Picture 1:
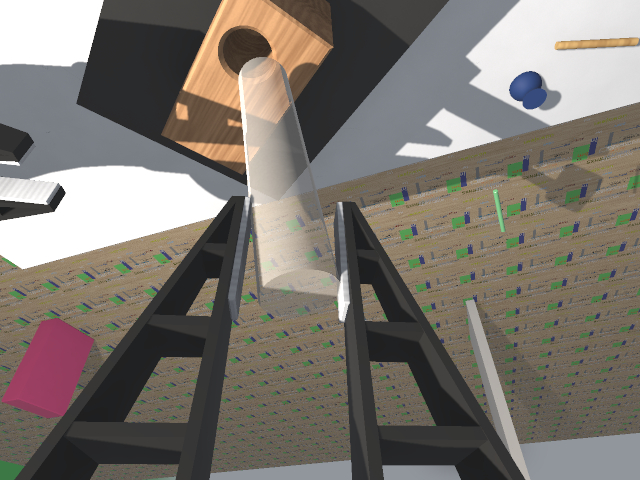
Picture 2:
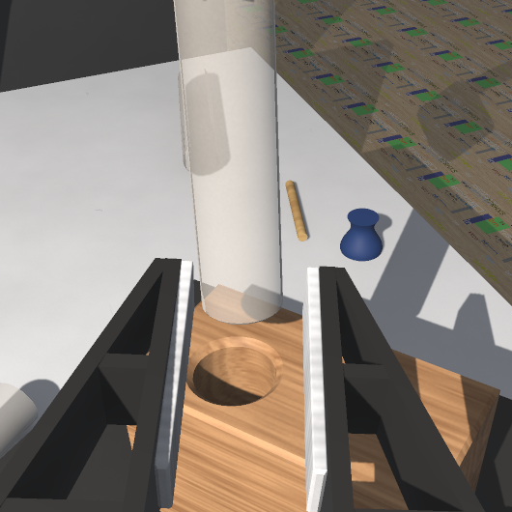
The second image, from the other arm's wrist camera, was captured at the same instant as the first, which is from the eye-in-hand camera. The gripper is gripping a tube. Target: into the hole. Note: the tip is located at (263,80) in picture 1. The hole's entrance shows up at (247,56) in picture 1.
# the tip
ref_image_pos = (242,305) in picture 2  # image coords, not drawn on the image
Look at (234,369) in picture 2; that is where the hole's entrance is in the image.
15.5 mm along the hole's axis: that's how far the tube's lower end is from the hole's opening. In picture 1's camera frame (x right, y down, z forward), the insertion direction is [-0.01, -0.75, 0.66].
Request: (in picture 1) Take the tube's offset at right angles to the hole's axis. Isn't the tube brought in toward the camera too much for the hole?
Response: No

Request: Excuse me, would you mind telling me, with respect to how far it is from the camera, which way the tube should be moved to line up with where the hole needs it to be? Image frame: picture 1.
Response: Nearer the camera

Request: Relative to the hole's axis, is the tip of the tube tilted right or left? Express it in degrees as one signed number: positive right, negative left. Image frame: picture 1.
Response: -9

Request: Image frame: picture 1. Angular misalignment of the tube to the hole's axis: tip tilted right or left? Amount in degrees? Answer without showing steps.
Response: Left, 9 deg
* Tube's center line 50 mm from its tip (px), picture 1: (275,149)
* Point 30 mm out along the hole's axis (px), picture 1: (239,90)
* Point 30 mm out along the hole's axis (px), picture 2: (227,281)
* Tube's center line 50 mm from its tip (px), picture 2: (231,115)
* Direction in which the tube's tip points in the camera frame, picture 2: [0.01, 0.83, 0.55]
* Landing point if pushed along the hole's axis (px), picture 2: (245,348)
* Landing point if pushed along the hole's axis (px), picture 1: (266,63)

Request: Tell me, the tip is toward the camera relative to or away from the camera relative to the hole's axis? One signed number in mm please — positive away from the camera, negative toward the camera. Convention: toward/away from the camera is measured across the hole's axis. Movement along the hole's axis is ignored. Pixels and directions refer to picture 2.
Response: 7.9

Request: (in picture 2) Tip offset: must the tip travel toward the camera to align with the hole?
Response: Yes

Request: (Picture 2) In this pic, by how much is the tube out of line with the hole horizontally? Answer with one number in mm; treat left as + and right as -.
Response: -3.4 mm
